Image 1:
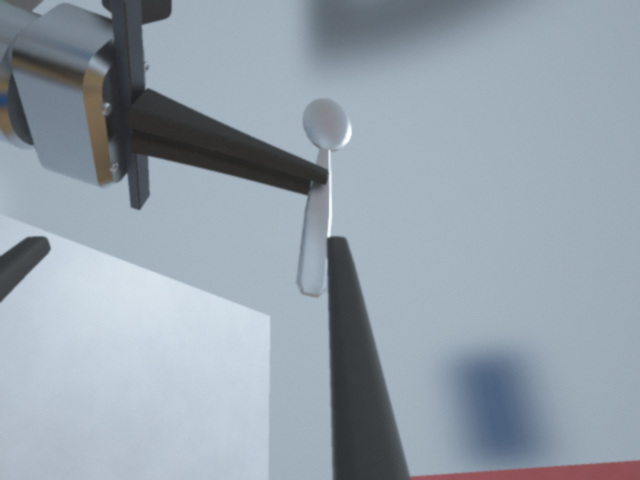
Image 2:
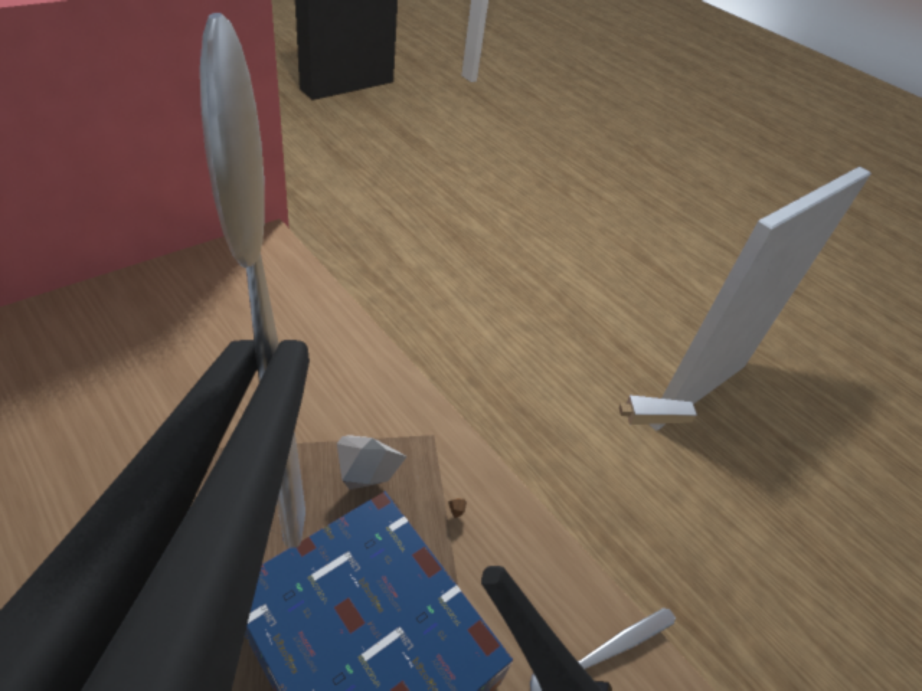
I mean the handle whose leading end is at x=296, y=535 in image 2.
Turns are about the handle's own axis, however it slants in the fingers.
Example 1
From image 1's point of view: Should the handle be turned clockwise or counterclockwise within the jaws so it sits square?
Counterclockwise

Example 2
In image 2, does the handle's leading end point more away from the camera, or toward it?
Away

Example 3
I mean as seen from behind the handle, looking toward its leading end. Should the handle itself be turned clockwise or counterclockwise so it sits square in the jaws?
Clockwise

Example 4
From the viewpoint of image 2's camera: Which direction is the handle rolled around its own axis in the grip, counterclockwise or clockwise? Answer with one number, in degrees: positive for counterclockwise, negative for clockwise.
+4
